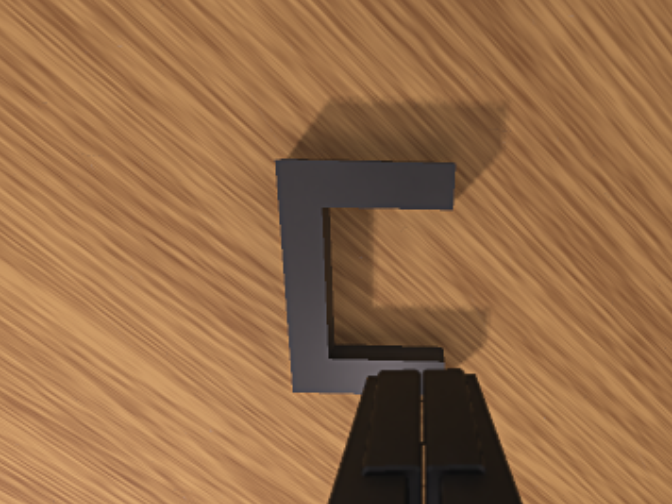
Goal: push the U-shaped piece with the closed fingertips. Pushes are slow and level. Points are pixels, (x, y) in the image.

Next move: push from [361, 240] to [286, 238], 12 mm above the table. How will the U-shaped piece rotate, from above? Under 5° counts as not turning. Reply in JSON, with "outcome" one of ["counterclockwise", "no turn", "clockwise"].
{"outcome": "counterclockwise"}
